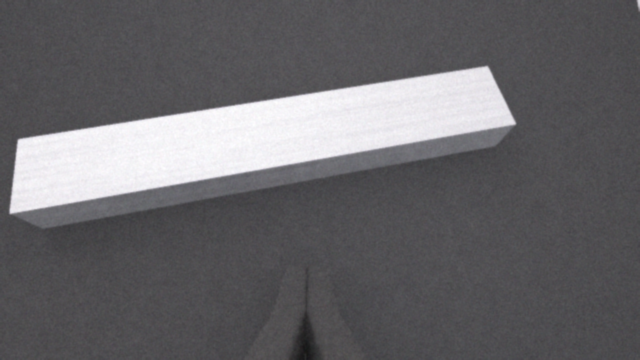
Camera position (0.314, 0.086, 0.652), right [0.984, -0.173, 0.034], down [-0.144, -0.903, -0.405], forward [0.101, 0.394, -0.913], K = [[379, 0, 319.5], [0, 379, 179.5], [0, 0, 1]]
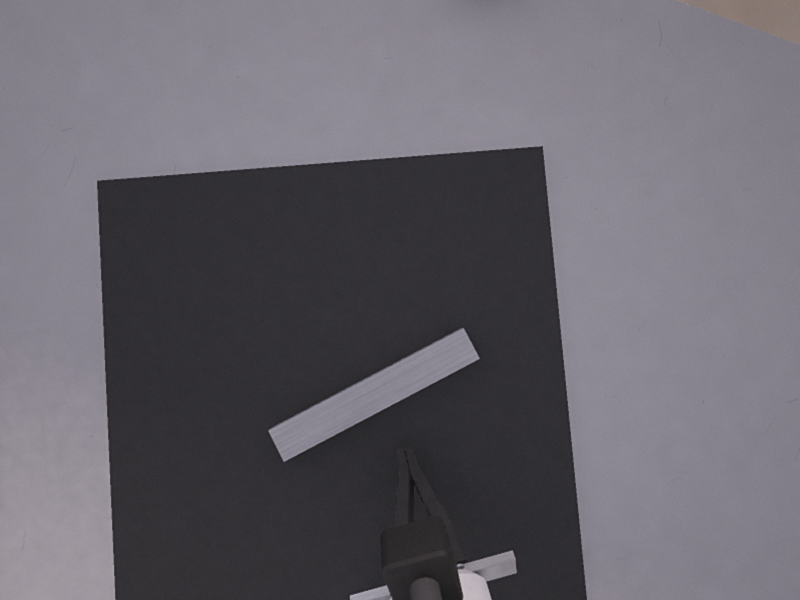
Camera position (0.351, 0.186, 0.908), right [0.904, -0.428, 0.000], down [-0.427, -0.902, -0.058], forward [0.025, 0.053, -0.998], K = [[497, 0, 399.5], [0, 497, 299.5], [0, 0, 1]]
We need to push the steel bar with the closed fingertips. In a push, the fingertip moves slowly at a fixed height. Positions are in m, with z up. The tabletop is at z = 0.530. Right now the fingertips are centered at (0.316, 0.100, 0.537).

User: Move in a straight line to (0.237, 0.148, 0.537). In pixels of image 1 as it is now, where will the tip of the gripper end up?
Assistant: (42, 186)

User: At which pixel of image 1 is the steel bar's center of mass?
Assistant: (277, 143)

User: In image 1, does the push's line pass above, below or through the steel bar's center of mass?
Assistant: Below it

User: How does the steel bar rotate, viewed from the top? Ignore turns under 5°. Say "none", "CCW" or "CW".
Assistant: CW

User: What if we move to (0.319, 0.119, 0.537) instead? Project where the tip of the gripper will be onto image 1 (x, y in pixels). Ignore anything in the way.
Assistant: (306, 232)

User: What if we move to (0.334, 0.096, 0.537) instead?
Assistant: (369, 298)
